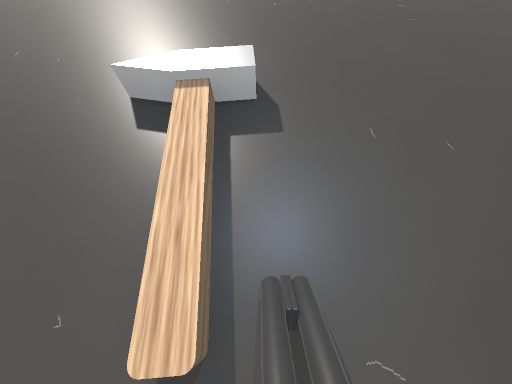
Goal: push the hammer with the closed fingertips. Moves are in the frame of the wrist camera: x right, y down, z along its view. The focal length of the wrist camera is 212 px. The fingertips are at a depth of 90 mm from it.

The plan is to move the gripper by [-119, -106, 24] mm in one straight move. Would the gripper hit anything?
Yes.

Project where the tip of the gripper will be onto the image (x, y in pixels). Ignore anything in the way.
[57, 66]

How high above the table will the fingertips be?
39 mm
